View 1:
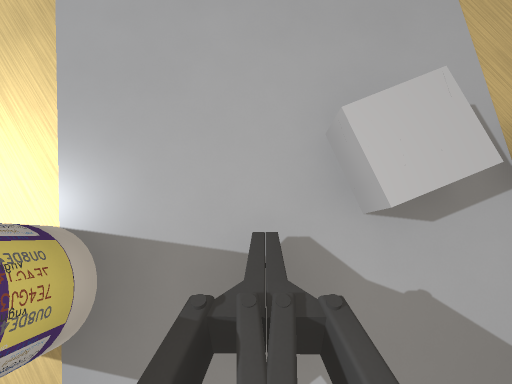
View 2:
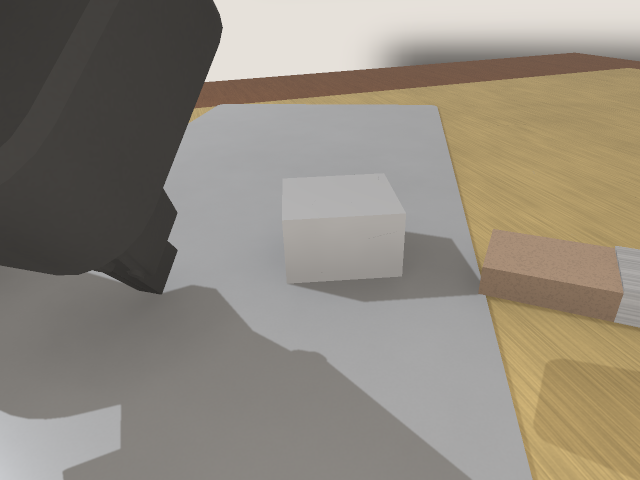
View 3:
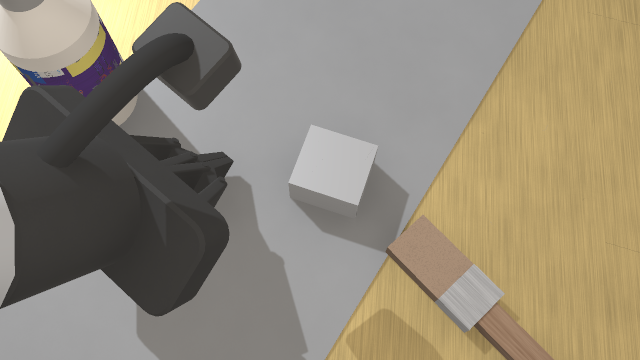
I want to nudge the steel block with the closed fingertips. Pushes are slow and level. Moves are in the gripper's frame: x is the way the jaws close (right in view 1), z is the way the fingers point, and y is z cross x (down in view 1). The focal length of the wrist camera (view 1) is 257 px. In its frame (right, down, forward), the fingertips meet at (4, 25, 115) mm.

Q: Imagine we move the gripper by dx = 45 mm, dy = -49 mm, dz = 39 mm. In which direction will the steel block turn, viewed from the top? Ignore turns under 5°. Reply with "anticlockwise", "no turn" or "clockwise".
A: clockwise

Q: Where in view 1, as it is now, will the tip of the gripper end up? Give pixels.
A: (357, 115)

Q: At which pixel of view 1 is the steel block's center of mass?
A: (401, 145)
